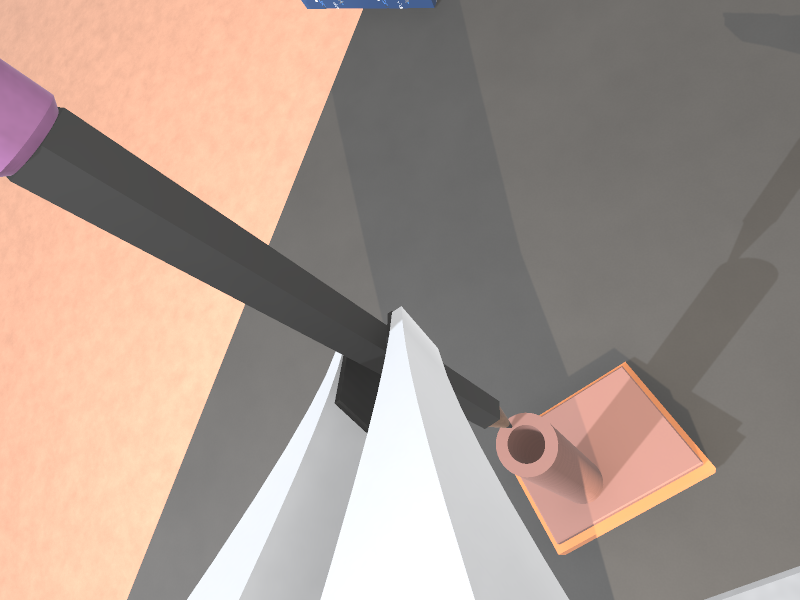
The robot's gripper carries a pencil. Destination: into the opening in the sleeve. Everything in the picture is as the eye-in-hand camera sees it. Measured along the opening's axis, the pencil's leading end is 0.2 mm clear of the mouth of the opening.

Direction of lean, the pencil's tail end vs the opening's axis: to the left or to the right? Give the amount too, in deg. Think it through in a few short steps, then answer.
Leading end at (510,426)
50 mm back along its center line: (433,380)
If it were straight, that would be at (442,377)
The difference has a component of 8.9 px to the left
At about 3.95 px/mm, that's 8.9 / 3.95 = 2.3 mm
Its tail end leans asin(2.3 / 50) = 3° that way, so its leading end points to the right
So: 3° left
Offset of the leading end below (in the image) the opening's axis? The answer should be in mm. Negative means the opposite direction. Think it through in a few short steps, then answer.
Leading end at (510,426), opening at (525,444)
Gap along the axis ≈ 0.2 mm
Pushed straight in, it lands at (511,426)
Its miss has a component of 19.1 px toward the top of the picture
Scale that way ≈ 3.28 px/mm
Offset = 19.1 / 3.28 = 5.8 mm
So: -5.8
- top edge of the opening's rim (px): (523,425)
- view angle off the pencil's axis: 23°
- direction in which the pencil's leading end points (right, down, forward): [0.53, 0.41, 0.74]
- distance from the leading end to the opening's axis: 7.1 mm
